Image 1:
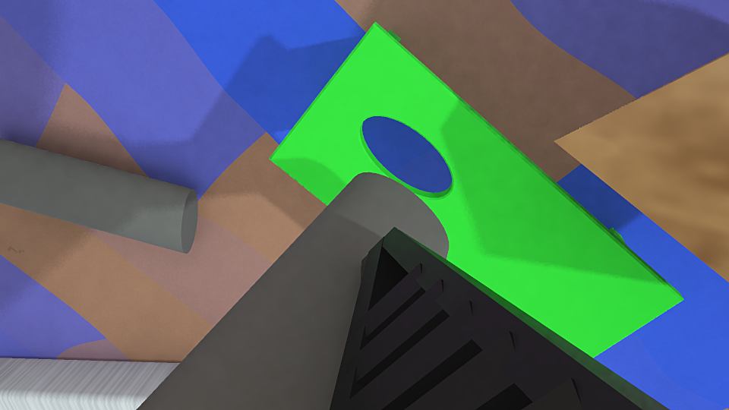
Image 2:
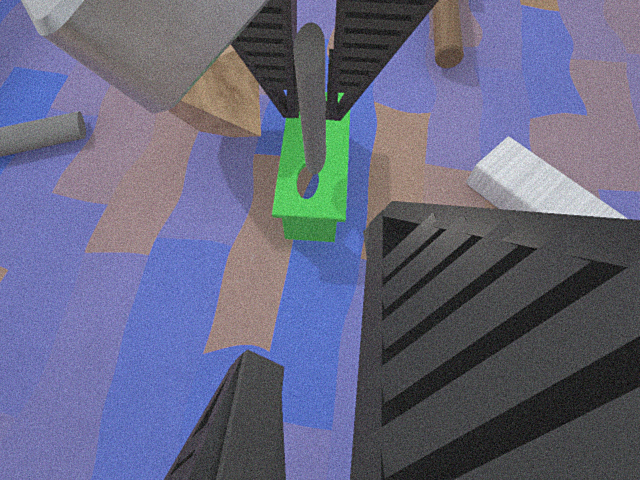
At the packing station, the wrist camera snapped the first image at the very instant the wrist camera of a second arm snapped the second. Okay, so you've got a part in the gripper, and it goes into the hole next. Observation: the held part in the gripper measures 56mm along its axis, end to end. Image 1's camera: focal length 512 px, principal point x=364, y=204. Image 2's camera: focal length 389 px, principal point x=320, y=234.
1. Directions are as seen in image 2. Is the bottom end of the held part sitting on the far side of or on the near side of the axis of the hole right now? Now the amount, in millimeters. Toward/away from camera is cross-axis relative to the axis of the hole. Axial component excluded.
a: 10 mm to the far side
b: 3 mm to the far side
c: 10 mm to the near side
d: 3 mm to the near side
b

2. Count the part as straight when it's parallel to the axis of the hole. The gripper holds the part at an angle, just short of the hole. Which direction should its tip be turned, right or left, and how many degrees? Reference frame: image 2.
Left, 2 degrees

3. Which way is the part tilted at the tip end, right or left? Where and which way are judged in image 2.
Right

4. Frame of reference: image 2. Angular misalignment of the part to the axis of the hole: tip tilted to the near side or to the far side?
far side

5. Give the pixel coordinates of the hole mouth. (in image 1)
x=406, y=158

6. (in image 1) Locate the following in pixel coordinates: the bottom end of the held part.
x=400, y=216

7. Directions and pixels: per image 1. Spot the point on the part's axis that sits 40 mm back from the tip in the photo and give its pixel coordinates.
x=314, y=382

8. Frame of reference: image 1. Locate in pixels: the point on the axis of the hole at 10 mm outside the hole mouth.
x=399, y=180

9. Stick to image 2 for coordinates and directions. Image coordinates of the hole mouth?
x=307, y=179

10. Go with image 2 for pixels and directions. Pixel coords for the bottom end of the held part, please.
x=315, y=154

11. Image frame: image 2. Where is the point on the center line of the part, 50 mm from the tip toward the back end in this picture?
x=310, y=62

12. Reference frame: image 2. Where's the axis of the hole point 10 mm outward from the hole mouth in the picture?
x=307, y=166

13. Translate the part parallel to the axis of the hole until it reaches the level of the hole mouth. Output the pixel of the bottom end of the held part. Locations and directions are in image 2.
x=315, y=174

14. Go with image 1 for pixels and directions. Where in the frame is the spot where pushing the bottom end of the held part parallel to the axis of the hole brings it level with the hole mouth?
x=408, y=182
